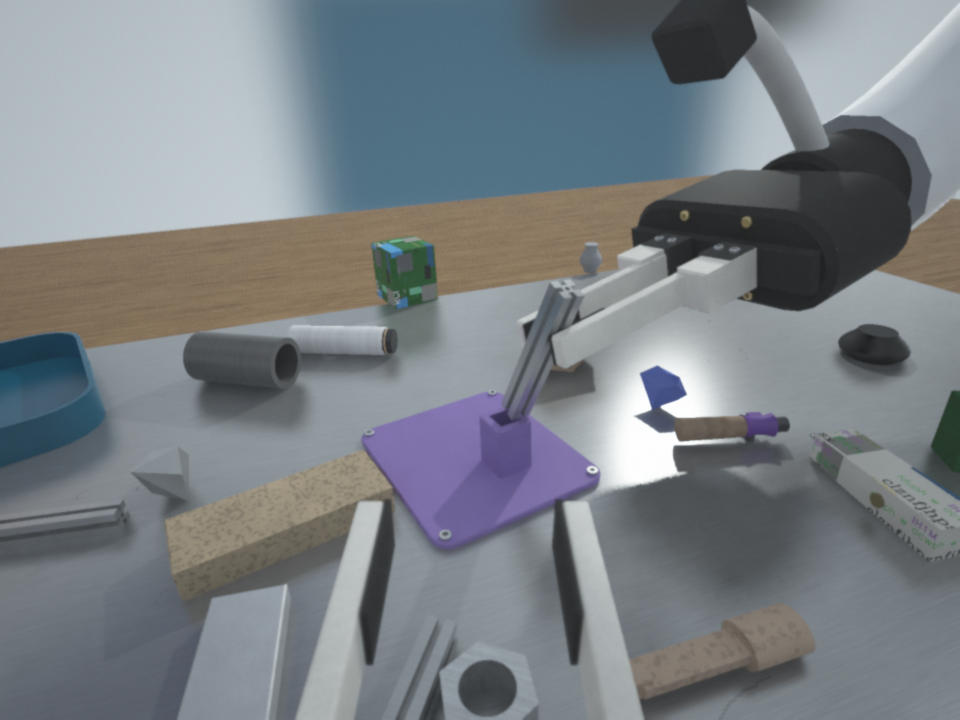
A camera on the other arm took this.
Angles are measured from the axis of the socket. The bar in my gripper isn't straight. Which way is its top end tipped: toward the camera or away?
Toward the camera.
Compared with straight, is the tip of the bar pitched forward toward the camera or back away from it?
The tip is pitched back away from the camera.
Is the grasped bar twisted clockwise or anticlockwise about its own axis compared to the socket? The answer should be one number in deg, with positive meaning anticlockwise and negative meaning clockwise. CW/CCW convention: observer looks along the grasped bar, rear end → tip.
0
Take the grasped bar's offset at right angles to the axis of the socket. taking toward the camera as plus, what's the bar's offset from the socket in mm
-2.9 mm
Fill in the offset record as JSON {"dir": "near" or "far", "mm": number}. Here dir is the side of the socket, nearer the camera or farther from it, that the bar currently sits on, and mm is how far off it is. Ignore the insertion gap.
{"dir": "far", "mm": 2.9}
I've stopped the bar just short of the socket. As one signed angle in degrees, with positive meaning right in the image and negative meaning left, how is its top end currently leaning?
17°
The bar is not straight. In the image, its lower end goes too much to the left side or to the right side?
left
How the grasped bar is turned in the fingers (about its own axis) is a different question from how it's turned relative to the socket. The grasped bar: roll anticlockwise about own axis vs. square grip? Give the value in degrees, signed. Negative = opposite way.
1
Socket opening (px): (505, 417)
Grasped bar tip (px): (515, 409)
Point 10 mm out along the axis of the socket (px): (504, 398)
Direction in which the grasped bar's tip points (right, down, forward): [-0.24, 0.71, 0.66]
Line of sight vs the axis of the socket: 58°
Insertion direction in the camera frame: [0.04, 0.90, 0.44]
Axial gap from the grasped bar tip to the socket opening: 2.6 mm
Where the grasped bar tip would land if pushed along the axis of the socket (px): (515, 414)
